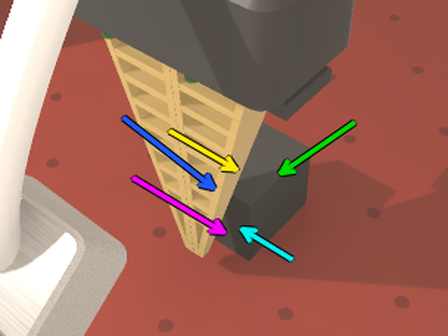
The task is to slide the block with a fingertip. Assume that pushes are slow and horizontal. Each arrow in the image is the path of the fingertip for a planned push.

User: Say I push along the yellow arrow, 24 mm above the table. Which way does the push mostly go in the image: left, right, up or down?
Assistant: right

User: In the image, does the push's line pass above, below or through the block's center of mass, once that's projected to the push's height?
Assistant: Through it

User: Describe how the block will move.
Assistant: It slides along with almost no turn.
